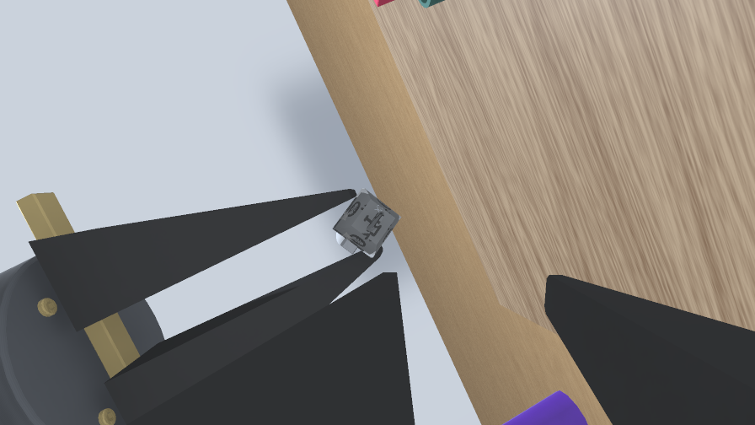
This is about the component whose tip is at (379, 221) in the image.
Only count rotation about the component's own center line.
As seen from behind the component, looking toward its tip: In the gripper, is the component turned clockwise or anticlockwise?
clockwise
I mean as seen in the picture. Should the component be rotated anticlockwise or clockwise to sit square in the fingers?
clockwise
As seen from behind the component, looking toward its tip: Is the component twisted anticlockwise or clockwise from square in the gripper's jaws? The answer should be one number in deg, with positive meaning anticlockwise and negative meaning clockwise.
-27
